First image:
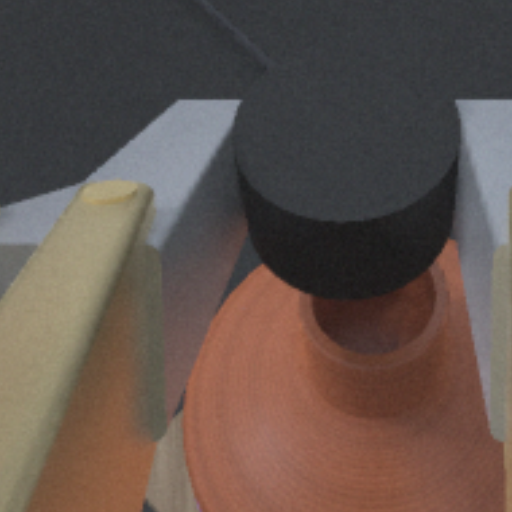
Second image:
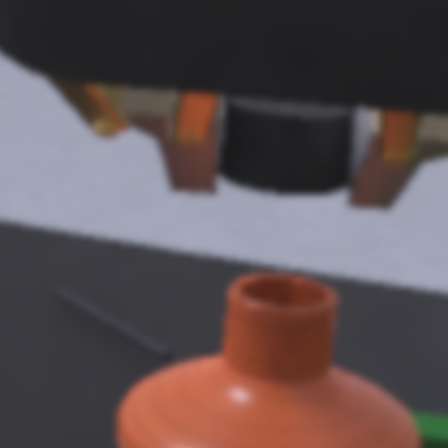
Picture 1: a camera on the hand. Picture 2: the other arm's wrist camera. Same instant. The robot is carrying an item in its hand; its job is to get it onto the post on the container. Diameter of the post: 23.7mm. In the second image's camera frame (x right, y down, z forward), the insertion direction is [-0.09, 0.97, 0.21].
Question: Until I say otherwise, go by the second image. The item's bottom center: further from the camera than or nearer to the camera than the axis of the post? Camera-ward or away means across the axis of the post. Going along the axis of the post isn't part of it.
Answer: nearer

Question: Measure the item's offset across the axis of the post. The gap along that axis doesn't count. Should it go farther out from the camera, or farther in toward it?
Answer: Farther out from the camera, 2 mm.
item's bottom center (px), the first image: (350, 205)
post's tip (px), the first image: (373, 293)
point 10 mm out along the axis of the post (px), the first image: (372, 257)
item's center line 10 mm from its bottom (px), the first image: (348, 158)
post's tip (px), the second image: (284, 291)
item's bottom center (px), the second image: (283, 179)
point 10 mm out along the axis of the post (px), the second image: (288, 248)
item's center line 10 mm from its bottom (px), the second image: (287, 133)
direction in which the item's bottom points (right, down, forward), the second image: [-0.09, 0.97, 0.21]
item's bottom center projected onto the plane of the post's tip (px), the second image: (271, 294)
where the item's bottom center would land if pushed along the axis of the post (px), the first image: (356, 306)
